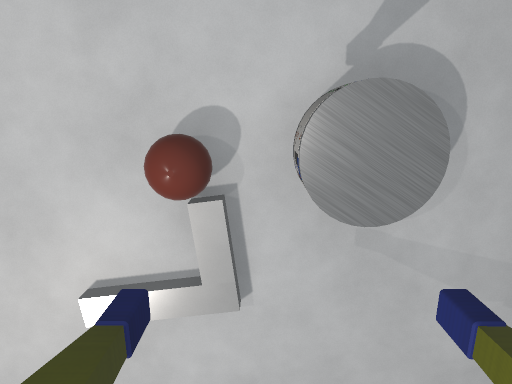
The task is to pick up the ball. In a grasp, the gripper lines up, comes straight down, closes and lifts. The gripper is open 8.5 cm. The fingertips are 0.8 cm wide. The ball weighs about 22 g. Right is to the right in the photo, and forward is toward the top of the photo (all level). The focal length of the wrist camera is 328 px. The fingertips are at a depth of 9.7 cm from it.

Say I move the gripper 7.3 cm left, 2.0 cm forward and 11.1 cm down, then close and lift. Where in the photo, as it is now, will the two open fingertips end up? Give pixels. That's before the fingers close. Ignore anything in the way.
(86, 171) and (224, 170)

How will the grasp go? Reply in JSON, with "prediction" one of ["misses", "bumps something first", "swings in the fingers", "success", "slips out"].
{"prediction": "success"}

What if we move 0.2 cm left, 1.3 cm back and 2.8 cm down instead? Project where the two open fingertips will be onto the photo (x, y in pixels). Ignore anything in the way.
(170, 292) and (389, 292)
